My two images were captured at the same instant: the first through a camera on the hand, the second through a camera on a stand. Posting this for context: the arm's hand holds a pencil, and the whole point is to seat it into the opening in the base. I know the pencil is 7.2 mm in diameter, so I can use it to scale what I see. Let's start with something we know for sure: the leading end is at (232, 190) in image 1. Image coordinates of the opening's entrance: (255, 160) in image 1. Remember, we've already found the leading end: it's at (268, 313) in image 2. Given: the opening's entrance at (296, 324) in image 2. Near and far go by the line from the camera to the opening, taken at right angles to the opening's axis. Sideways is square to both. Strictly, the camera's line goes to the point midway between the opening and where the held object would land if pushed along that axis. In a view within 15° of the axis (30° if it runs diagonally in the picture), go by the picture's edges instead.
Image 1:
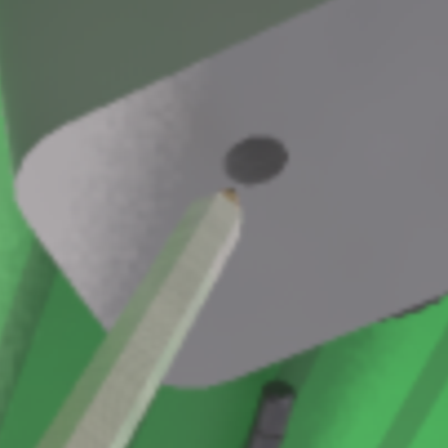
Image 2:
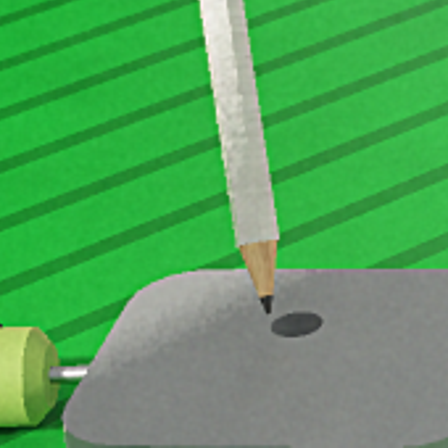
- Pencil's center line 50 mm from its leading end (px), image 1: (141, 345)
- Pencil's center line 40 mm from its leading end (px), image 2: (230, 63)
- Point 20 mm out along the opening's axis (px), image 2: (283, 208)
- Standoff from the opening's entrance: 2 mm
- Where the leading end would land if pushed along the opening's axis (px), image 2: (270, 327)
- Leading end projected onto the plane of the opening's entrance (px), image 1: (229, 178)
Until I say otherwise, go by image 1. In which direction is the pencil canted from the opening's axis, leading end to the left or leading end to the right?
Right
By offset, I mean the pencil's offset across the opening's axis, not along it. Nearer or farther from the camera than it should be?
farther
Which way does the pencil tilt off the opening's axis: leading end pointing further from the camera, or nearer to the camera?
Further
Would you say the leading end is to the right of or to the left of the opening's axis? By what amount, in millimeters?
Left, 4 mm
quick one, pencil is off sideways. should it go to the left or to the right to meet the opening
to the right
